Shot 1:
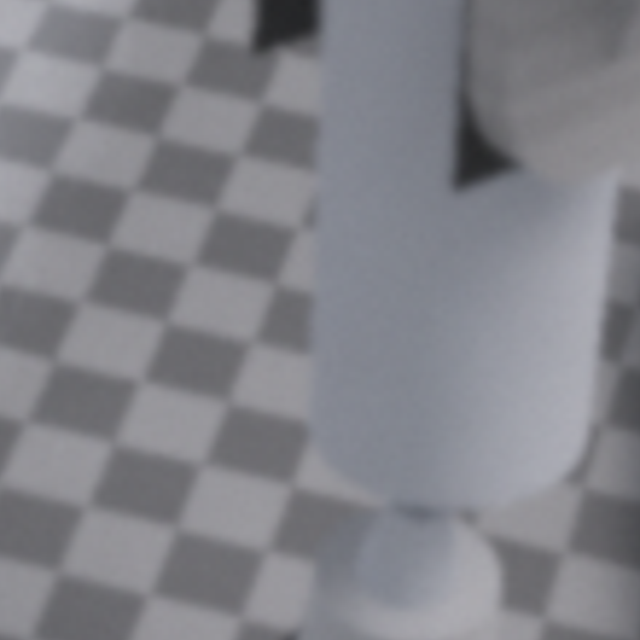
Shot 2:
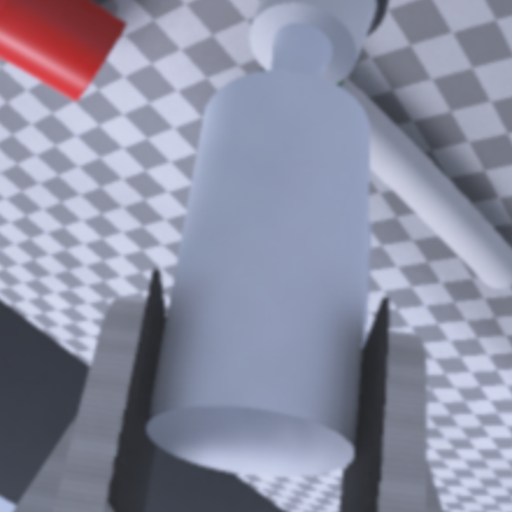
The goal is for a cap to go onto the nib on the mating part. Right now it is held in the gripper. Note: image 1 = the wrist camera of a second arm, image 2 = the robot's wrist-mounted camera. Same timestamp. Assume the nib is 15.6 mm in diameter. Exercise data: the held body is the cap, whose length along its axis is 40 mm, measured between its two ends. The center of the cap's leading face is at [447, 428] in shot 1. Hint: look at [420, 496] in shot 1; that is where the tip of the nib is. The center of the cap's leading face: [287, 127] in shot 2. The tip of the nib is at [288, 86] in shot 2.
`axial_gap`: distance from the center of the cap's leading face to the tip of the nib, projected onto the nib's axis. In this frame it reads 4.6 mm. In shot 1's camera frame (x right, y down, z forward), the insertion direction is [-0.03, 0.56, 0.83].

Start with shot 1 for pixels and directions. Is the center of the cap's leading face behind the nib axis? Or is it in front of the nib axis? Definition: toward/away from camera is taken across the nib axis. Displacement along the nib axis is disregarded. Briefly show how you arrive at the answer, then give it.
Shot 1: leading end at [447, 428], nib at [420, 496]
Shot 2: leading end at [287, 127], nib at [288, 86]
Let g be the gap along the axis, d the offset away from shot 1's camera, and s the offset to the right in shot 1
s ≈ 1.1 mm
In shot 1 it looks 5.0 mm out along the axis: 0.71 g + 0.71 d = 5.0
In shot 2 it looks 1.4 mm across the axis (right is positive): 0.82 d - 0.57 s = 1.4
Solving: g = 4.6 mm, d = 2.5 mm
So: Behind
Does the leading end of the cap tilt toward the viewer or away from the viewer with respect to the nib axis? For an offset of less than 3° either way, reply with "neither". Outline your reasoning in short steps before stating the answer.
Leading end at [447, 428]
10 mm back along its center line: [456, 308]
If it were straight, that would be at [465, 322]
The difference has a component of 14.3 px away from the viewer
At about 9.88 px/mm, that's 14.3 / 9.88 = 1.4 mm
Its rear end leans asin(1.4 / 10) = 8° that way, so its leading end points toward the viewer
So: Toward
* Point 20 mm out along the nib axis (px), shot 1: [456, 283]
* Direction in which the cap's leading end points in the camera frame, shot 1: [0.02, 0.68, 0.73]
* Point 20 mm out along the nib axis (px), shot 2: [245, 208]
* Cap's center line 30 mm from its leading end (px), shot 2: [261, 353]
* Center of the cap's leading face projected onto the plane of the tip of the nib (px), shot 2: [295, 103]
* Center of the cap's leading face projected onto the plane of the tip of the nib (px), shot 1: [439, 474]
